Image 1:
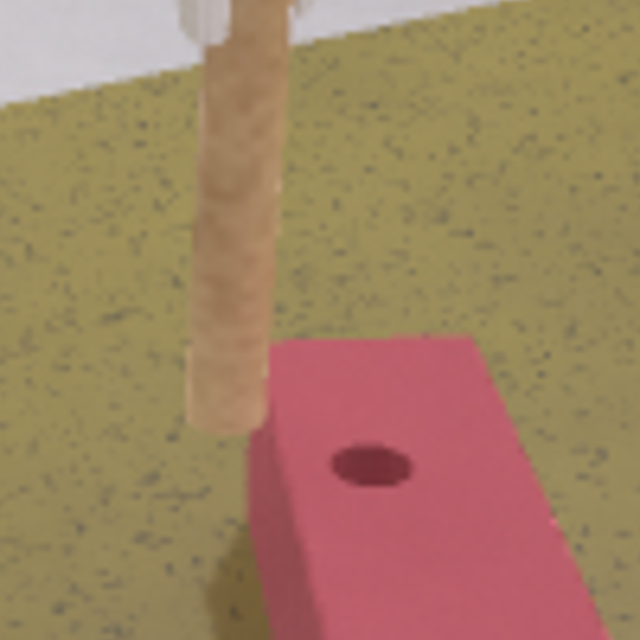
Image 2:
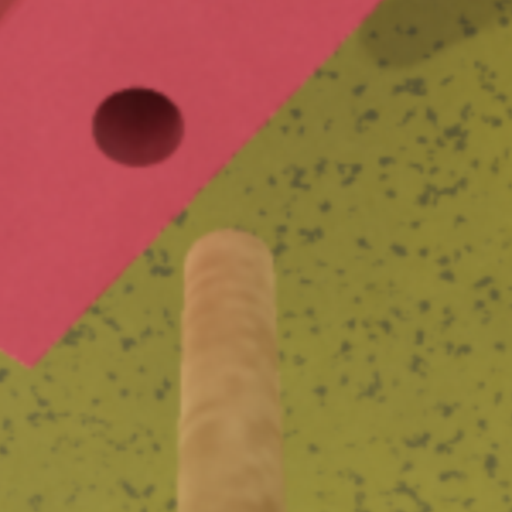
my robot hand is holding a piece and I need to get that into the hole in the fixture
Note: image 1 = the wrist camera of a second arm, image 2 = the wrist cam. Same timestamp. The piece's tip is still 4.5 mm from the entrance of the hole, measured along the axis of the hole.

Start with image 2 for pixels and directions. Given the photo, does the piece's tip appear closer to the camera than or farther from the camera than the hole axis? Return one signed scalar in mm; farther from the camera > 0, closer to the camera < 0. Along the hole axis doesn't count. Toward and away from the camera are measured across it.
15
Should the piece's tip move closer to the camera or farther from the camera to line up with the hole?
Closer
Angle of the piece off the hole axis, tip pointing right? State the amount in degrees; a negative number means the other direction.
1
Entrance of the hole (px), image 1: [371, 465]
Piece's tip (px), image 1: [224, 415]
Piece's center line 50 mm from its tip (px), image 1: [246, 37]
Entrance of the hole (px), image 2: [137, 127]
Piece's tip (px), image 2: [229, 267]
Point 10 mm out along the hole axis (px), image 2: [135, 176]
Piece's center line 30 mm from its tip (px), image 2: [230, 439]
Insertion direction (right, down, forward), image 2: [-0.03, -0.48, 0.88]
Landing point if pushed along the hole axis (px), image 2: [228, 244]
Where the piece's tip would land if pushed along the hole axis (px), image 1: [223, 446]
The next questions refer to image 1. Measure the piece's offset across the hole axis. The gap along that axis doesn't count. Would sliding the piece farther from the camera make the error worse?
Yes
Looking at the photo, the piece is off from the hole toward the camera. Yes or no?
No
